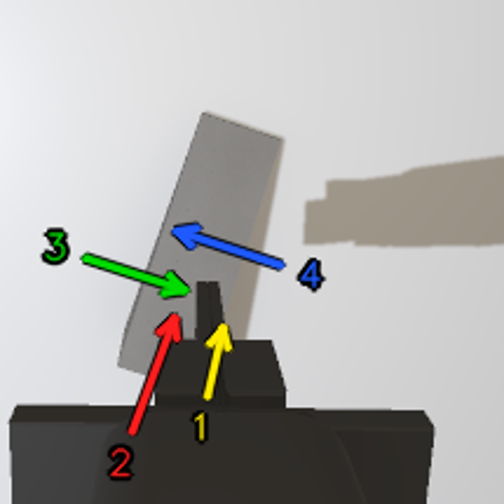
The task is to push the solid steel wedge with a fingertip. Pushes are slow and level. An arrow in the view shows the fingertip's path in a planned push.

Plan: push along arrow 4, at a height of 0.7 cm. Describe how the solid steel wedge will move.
It slides, and turns counterclockwise by about 35° (seen from above).
